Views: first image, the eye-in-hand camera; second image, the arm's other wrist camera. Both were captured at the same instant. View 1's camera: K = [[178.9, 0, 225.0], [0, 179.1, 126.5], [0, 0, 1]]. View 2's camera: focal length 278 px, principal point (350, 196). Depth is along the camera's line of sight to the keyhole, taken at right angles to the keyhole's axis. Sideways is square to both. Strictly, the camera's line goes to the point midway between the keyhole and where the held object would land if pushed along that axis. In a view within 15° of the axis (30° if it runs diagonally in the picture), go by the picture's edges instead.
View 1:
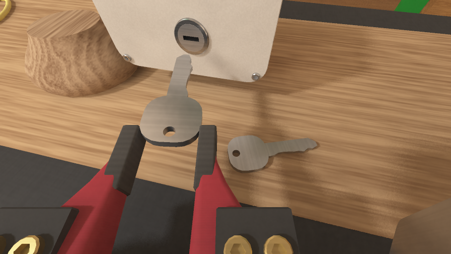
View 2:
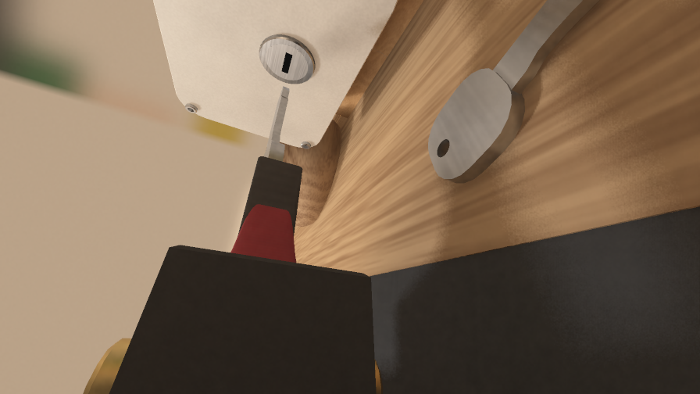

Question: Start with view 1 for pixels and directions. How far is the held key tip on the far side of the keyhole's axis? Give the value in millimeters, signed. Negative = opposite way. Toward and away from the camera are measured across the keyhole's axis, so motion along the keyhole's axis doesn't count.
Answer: 0.0

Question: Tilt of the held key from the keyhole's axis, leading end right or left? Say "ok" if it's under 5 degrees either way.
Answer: left

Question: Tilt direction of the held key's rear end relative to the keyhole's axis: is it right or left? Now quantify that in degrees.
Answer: 12 degrees right

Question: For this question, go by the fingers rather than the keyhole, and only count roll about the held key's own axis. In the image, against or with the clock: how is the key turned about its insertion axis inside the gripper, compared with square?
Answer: with the clock

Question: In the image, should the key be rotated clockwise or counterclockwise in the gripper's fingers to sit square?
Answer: counterclockwise

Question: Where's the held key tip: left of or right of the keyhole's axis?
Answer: right
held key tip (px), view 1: (186, 56)
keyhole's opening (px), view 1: (191, 38)
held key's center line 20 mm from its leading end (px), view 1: (180, 84)
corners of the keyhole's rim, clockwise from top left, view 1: (182, 35), (198, 37), (199, 41), (183, 39)
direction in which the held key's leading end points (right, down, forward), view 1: [0.00, -0.81, 0.58]
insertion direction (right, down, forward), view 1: [0.23, -0.77, 0.59]
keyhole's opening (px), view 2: (286, 63)
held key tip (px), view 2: (285, 90)
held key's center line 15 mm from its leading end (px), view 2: (277, 122)
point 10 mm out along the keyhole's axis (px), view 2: (280, 85)
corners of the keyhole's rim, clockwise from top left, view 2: (285, 52), (292, 54), (287, 73), (281, 71)
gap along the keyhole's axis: 13.2 mm
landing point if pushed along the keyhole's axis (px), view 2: (293, 60)
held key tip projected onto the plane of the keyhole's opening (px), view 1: (195, 42)
